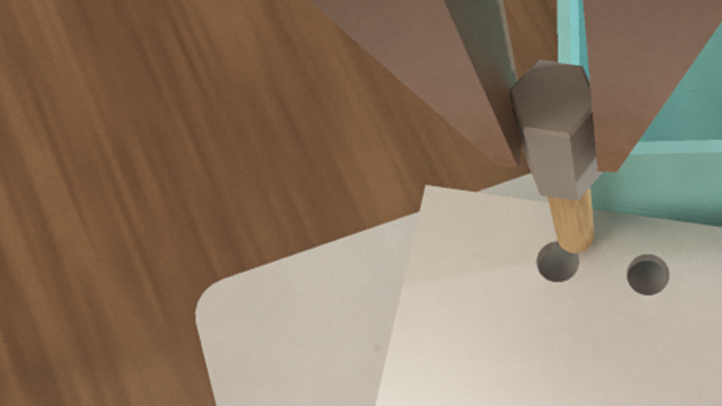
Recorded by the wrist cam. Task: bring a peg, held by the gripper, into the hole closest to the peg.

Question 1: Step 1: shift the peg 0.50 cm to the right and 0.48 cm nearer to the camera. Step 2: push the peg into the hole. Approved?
No. That move goes the wrong way. Move the peg 0.50 cm to the left and 0.48 cm nearer to the camera. Then slide it straight in.
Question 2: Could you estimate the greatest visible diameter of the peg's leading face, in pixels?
37 px
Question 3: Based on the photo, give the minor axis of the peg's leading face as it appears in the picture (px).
35 px
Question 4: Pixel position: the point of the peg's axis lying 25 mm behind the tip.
(569, 194)
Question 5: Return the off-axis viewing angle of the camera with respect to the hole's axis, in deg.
16 degrees
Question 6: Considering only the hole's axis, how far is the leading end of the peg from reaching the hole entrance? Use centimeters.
0.16 cm
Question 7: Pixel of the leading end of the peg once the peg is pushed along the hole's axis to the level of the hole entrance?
(575, 237)
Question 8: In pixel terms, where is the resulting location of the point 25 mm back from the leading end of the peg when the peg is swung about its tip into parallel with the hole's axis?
(569, 195)
